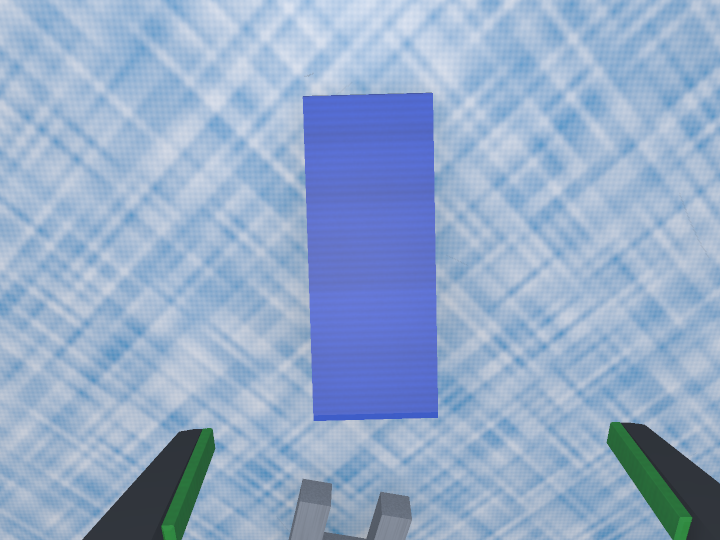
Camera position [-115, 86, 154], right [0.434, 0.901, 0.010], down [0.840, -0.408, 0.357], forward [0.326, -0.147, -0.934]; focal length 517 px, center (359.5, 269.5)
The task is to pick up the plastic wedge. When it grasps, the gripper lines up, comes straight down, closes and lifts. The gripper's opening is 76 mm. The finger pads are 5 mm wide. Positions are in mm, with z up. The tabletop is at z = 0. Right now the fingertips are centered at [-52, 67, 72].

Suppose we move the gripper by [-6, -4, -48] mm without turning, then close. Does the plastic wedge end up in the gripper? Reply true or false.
false

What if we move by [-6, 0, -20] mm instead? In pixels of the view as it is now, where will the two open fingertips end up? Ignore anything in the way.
[223, 358] and [559, 353]

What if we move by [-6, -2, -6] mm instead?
[198, 398] and [578, 393]

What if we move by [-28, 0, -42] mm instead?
[199, 246] and [500, 242]

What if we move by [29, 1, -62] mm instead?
[313, 375] and [548, 371]
